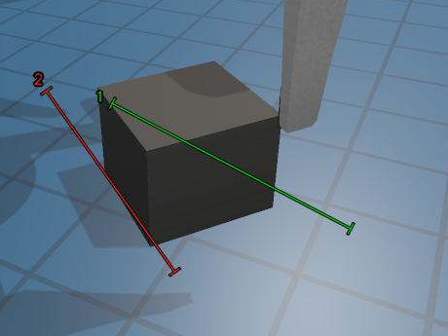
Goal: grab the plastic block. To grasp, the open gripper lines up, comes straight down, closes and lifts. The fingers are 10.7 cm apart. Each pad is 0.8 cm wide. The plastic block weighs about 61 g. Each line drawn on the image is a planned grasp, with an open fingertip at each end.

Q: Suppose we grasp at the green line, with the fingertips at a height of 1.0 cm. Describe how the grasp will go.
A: It's held firmly, and lifts cleanly.
